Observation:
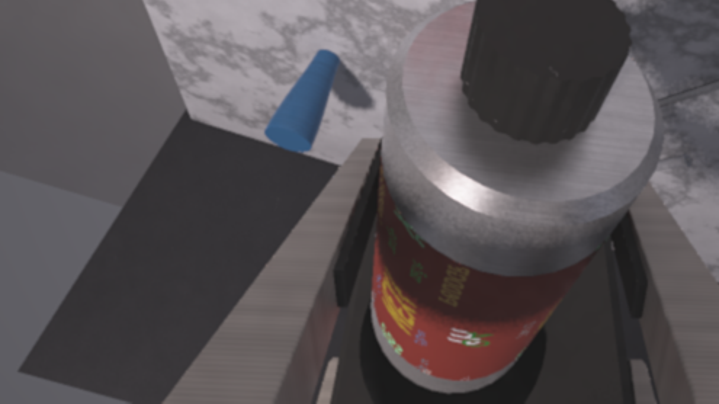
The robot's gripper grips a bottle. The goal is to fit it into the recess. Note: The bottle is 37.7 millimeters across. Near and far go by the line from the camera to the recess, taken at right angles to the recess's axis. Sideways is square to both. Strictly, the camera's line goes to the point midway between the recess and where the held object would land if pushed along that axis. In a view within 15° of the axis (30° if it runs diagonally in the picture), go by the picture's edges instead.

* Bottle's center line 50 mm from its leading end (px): [489, 198]
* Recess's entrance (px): [452, 329]
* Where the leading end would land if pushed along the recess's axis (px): [455, 308]
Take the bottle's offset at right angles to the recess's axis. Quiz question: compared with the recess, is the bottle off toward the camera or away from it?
Away from it
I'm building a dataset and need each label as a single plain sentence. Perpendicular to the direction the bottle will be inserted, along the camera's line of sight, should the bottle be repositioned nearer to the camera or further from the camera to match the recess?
It should be repositioned nearer to the camera.
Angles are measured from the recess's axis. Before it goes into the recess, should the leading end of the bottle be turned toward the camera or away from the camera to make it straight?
toward
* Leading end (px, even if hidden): [452, 301]
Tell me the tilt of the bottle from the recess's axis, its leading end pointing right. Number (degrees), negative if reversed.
-14
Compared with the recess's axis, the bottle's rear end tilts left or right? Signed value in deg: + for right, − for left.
14
